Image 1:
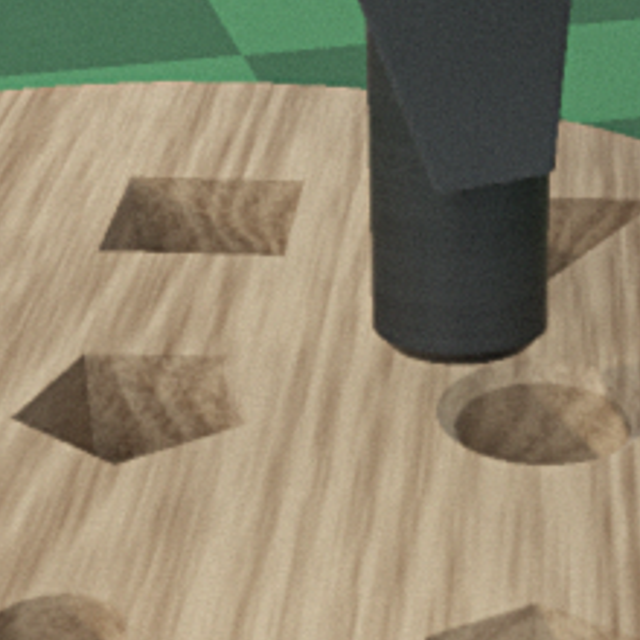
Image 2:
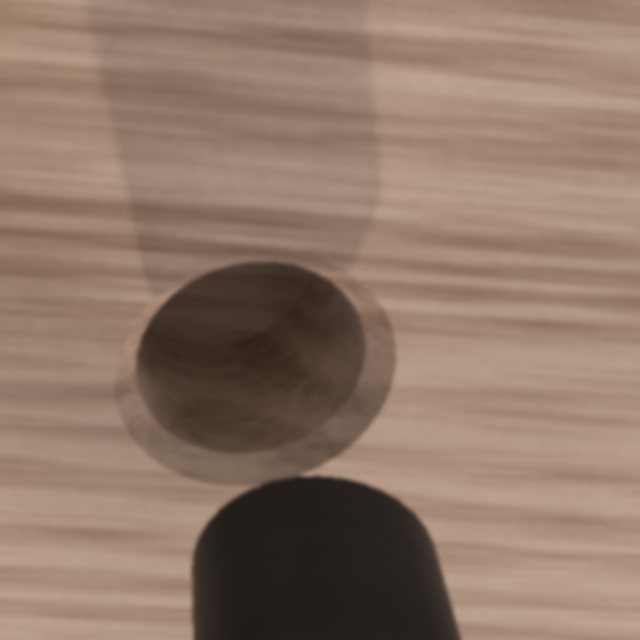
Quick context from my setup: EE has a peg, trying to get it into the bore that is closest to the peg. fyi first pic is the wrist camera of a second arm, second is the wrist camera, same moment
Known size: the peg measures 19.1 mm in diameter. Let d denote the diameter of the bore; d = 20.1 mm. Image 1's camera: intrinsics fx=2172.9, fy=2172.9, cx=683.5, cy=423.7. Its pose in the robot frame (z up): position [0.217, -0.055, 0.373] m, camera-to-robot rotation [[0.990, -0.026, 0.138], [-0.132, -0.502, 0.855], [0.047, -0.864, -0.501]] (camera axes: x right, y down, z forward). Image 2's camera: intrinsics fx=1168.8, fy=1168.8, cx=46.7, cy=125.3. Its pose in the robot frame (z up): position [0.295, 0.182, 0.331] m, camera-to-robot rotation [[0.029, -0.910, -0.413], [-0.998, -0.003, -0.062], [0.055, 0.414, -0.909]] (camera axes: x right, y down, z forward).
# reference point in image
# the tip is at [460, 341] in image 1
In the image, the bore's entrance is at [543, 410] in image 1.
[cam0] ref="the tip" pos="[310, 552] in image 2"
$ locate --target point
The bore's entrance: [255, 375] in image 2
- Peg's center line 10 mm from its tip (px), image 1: [459, 253]
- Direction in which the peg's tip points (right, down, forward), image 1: [-0.03, 0.93, 0.37]
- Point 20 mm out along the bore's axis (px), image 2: [318, 550]
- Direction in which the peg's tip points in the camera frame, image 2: [0.09, -0.40, 0.91]
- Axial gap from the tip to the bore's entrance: 10.7 mm
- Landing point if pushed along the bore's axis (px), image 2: [279, 462]
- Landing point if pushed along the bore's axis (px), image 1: [461, 426]
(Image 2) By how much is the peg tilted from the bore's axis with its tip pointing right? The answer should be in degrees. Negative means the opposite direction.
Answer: 8
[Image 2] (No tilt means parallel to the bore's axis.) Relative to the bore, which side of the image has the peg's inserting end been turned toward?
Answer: Right
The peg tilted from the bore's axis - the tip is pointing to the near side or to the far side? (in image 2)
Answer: Far side
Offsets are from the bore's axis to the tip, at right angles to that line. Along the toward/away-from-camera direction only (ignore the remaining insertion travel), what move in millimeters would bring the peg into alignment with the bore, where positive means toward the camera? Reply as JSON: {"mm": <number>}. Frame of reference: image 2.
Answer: {"mm": 9.9}
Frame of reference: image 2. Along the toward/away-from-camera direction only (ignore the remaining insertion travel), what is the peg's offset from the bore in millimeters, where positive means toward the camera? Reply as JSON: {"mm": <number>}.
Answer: {"mm": -9.9}
